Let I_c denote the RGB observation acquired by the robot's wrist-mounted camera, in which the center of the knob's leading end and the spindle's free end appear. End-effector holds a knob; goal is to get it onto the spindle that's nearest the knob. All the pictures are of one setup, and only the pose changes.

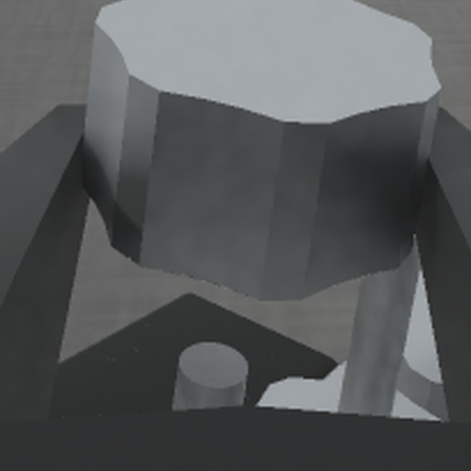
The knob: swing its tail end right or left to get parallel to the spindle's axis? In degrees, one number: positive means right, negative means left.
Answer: +1
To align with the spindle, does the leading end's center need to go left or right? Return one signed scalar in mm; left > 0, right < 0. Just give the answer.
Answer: +1
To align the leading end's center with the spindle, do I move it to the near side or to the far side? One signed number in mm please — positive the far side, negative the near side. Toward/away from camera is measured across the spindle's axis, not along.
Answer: -4

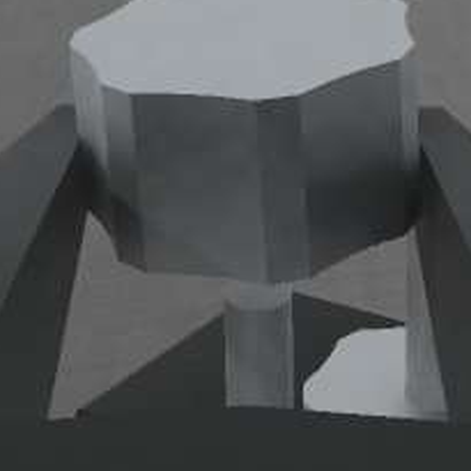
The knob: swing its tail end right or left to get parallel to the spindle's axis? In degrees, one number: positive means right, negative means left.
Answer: +3
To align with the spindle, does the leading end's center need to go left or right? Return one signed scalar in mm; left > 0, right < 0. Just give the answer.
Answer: 0
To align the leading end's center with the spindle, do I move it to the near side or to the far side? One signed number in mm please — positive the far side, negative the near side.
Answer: 0

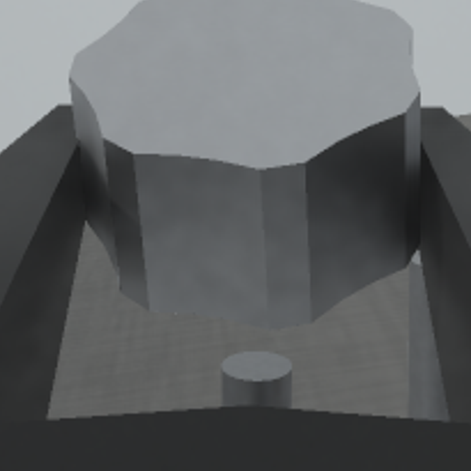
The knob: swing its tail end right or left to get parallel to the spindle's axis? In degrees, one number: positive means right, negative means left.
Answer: +3
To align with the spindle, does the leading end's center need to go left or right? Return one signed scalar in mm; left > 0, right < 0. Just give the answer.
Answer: 0
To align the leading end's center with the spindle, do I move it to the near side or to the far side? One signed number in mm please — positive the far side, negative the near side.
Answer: -3

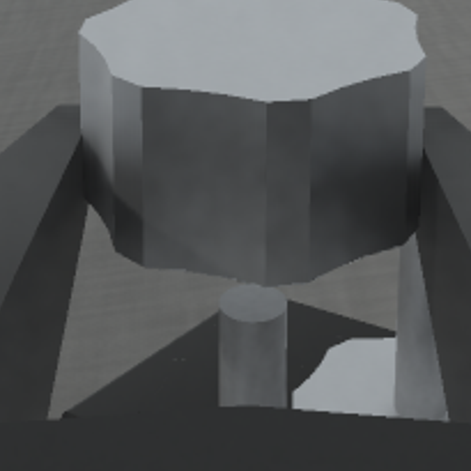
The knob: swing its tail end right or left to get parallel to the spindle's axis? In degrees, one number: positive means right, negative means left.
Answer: 0
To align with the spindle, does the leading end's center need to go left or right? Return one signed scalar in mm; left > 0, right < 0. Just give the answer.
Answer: 0
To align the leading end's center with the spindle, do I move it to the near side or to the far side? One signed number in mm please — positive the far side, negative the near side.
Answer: 0

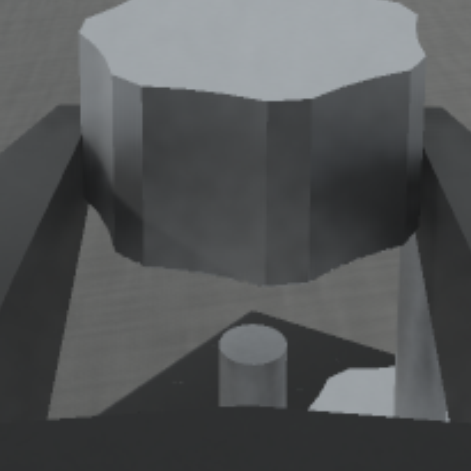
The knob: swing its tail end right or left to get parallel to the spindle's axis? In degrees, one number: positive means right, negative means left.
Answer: 0
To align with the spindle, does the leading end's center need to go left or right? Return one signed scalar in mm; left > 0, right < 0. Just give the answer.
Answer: 0
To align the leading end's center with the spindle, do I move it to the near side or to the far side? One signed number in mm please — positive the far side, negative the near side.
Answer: 0

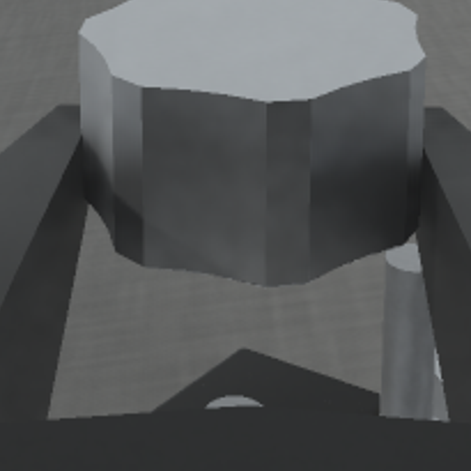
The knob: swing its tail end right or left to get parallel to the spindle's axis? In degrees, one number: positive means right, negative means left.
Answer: 0
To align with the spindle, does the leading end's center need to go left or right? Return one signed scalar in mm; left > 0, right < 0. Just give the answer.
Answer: +2
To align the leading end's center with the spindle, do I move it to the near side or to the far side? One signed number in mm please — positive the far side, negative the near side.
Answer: -1

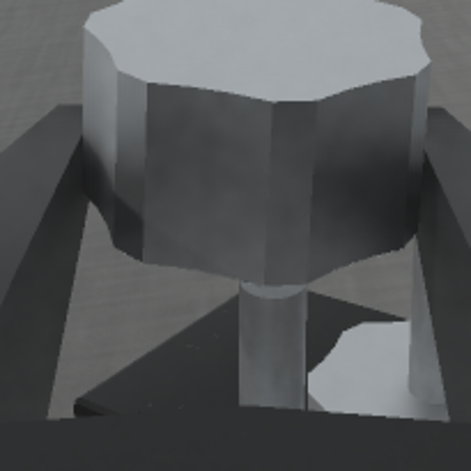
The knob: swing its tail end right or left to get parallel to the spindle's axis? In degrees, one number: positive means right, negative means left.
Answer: -2
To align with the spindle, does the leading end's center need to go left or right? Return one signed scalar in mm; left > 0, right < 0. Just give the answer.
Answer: -2
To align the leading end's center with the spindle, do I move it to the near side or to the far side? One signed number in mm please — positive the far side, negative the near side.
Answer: +2
